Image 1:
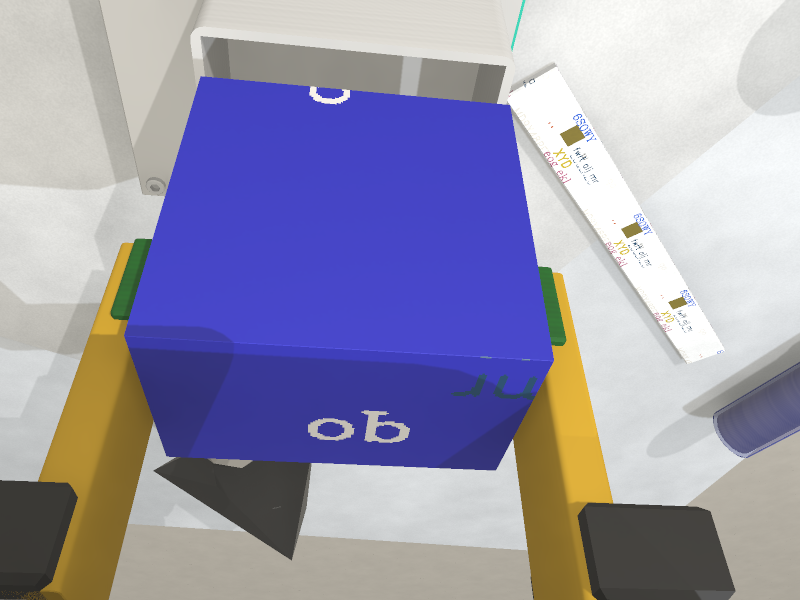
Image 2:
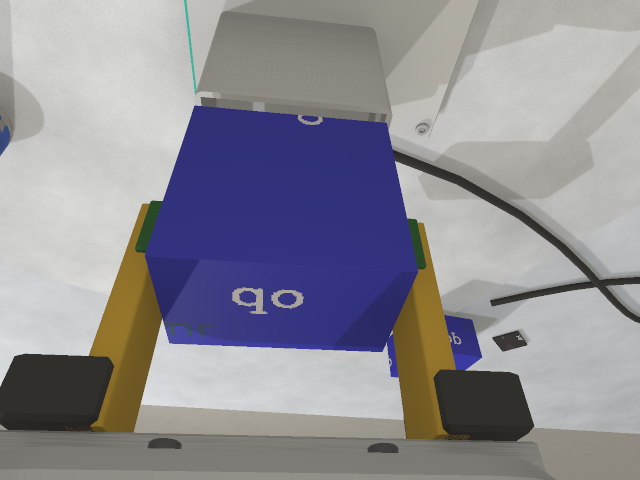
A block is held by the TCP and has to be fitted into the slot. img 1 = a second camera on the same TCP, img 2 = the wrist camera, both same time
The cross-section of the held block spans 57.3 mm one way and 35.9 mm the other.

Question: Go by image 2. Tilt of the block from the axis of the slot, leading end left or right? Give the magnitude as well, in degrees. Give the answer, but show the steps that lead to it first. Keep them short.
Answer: Leading end at (289, 162)
50 mm back along its center line: (282, 285)
If it were straight, that would be at (282, 290)
The difference has a component of 0.3 px right
At about 3.97 px/mm, that's 0.3 / 3.97 = 0.1 mm
Its back end leans asin(0.1 / 50) = 0° that way
Final answer: 0 degrees
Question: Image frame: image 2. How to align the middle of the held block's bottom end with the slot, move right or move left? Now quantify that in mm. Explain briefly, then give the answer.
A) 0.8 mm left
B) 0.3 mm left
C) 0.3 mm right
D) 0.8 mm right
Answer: Leading end at (289, 162), slot at (291, 152)
Gap along the axis ≈ 8.1 mm
Pushed straight in, it lands at (289, 146)
Its miss has a component of 2.3 px left
Scale that way ≈ 2.93 px/mm
Offset = 2.3 / 2.93 = 0.8 mm
Final answer: D
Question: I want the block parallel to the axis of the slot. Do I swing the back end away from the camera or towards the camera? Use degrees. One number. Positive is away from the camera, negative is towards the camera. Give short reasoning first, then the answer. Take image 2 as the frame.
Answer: If it were straight, the block would be seen about 40° from end-on
It's seen about 38° from end-on
Its back end leans 40 - 38 = 2° towards the camera, so its leading end points away from the camera
Final answer: 2
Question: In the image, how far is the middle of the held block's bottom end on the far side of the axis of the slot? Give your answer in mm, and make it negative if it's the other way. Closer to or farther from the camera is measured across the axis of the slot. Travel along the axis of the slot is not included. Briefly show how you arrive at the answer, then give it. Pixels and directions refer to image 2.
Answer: Image 2: leading end at (289, 162), slot at (291, 152)
Image 1: leading end at (352, 165), slot at (350, 131)
Let g be the gap along the axis, d the offset away from image 2's camera, and s the offset to the right in image 2
s ≈ -0.8 mm
In image 2 it looks 3.2 mm out along the axis: 0.62 g + 0.78 d = 3.2
In image 1 it looks 6.6 mm out along the axis: 0.59 g - 0.81 d + 0.01 s = 6.6
Solving: g = 8.0 mm, d = -2.3 mm
Final answer: -2.3
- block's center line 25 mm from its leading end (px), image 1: (347, 255)
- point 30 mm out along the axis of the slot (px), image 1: (345, 231)
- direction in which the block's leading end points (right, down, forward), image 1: [-0.01, -0.79, 0.62]
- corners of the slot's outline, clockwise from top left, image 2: (200, 96), (386, 114), (364, 197), (209, 185)
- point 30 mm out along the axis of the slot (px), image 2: (288, 216)
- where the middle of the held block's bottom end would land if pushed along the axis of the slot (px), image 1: (354, 140)
